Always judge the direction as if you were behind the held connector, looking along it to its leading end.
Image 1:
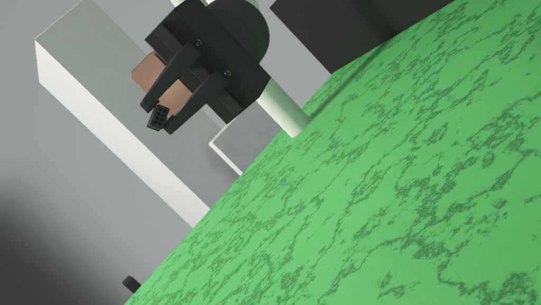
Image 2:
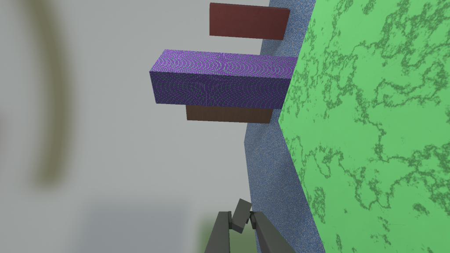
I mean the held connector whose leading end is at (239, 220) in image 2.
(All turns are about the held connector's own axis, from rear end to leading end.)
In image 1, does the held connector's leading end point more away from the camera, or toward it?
toward

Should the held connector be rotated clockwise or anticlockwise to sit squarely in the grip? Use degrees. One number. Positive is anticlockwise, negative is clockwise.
+24
